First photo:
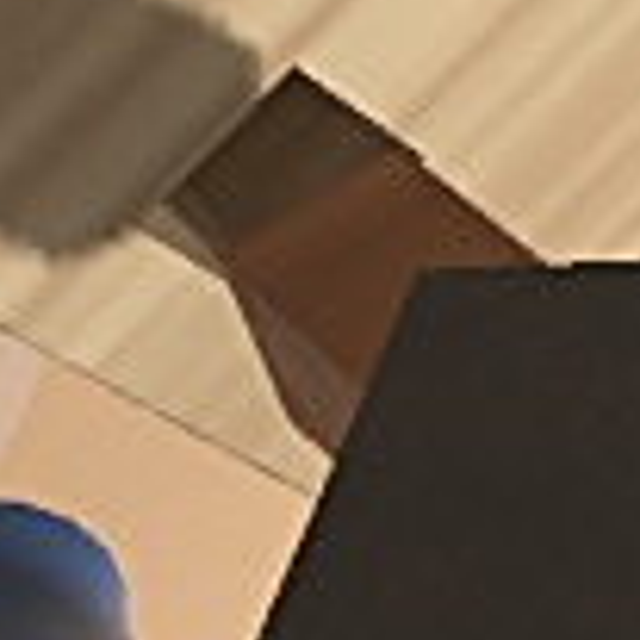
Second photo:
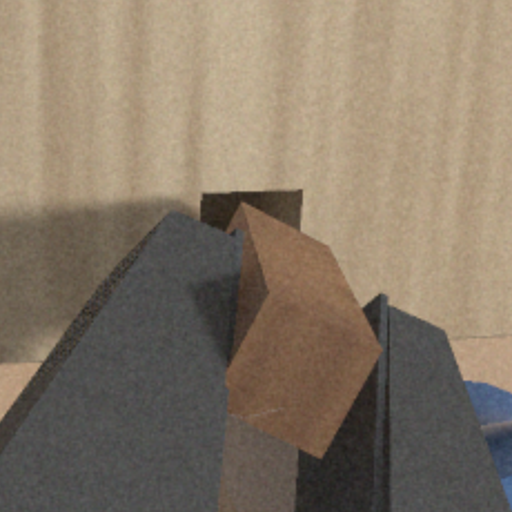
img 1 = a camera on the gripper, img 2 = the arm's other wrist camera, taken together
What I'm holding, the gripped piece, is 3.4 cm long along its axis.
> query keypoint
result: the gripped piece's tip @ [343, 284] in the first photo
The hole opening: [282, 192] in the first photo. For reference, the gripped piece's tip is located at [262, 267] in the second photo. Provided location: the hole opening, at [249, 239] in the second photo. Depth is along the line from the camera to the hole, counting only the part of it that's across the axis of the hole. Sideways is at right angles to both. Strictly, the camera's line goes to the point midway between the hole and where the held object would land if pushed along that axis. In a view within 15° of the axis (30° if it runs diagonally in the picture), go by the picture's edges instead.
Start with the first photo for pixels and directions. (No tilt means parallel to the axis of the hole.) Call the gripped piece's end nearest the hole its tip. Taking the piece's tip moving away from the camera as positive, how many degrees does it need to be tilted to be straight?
-13°

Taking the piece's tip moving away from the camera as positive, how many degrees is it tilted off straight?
13°

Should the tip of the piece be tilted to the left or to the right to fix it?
The tip should be tilted to the right.

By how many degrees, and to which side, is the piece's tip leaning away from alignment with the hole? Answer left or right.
9 degrees, left

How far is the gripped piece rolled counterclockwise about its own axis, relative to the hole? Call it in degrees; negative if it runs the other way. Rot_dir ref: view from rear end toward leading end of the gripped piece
-26

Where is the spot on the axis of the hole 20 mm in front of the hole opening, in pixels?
[511, 530]

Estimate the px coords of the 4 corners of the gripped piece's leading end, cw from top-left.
[215, 256], [398, 144], [463, 310], [288, 419]

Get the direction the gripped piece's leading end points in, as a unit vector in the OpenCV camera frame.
[-0.51, -0.47, 0.72]

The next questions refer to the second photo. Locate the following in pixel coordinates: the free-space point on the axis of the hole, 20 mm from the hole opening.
[306, 342]

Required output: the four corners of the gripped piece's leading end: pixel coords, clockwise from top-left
[241, 201], [329, 246], [282, 332], [195, 288]

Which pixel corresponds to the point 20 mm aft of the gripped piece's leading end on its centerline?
[280, 326]

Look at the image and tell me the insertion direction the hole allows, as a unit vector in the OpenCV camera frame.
[-0.22, -0.46, 0.86]

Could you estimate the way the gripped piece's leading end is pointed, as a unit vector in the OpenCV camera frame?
[-0.06, -0.27, 0.96]

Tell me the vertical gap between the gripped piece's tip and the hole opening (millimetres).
5.9

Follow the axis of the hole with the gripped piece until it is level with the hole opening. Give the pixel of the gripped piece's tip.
[247, 239]

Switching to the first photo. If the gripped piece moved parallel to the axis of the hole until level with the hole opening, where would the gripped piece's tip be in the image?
[279, 189]

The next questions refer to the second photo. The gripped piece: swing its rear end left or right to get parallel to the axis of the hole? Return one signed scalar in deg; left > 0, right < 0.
-3

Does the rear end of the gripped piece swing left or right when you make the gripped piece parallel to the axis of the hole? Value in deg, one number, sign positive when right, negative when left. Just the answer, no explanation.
3
